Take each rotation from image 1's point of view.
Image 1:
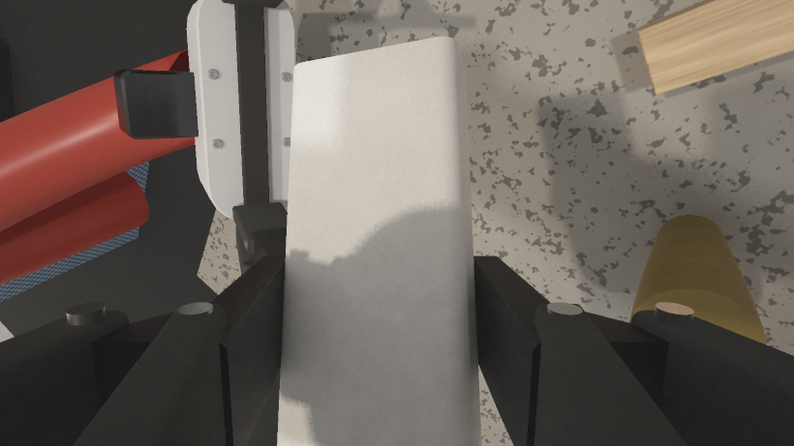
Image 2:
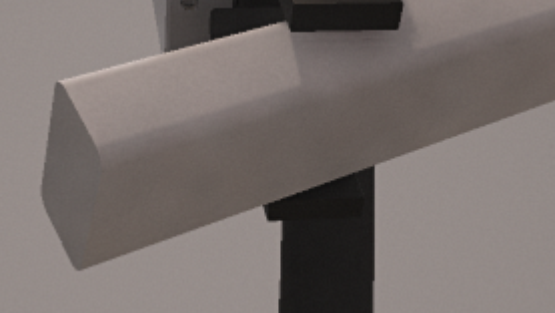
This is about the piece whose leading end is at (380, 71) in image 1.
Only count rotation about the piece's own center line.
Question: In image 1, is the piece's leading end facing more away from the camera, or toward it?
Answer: Away
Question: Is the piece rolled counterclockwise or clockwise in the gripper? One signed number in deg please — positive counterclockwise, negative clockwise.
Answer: 18
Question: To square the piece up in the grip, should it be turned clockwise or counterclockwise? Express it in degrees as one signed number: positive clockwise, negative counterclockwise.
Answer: 18
